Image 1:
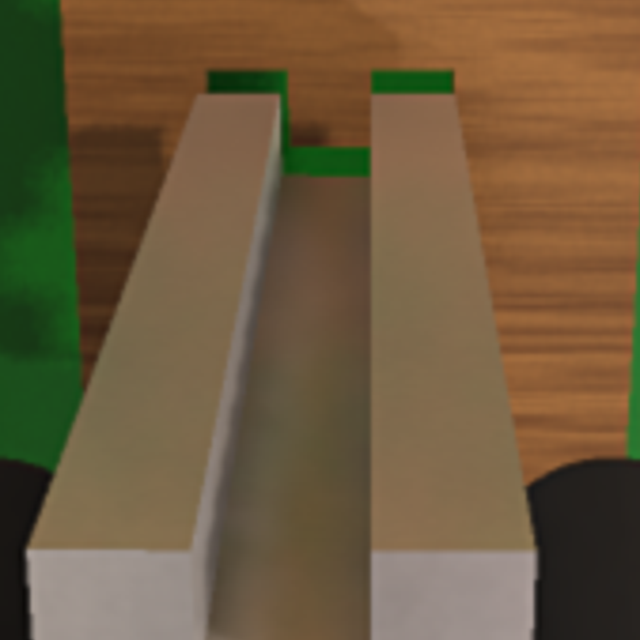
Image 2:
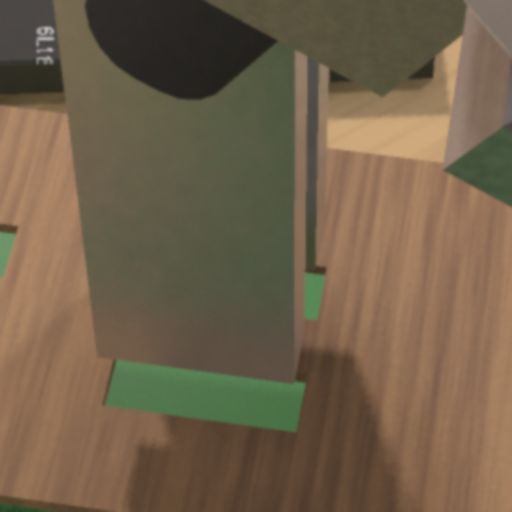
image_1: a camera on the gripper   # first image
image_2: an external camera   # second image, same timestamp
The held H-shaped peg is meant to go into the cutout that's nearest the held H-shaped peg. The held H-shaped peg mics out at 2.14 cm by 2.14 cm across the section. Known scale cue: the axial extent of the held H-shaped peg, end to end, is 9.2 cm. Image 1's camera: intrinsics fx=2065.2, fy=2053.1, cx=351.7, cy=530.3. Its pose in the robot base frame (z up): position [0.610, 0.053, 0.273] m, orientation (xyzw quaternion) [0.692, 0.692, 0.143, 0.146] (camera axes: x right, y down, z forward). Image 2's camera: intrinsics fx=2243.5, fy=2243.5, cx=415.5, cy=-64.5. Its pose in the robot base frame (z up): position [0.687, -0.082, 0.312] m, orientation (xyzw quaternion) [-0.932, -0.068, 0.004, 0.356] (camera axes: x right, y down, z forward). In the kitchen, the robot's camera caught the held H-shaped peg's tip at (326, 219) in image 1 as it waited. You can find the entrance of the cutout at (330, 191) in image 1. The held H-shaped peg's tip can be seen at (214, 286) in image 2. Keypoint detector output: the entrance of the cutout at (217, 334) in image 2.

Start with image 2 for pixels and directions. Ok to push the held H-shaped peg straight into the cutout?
Yes. It's lined up and straight, so slide it straight in.
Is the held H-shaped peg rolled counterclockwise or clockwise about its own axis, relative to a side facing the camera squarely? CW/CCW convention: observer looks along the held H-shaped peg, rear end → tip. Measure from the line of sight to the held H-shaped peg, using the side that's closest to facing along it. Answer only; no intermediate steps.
clockwise
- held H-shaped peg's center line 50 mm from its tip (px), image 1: (310, 429)
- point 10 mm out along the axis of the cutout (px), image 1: (328, 220)
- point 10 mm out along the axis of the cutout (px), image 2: (215, 286)
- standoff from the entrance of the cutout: 10.1 mm
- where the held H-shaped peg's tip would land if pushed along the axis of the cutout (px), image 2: (216, 335)
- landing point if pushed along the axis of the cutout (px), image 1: (328, 190)
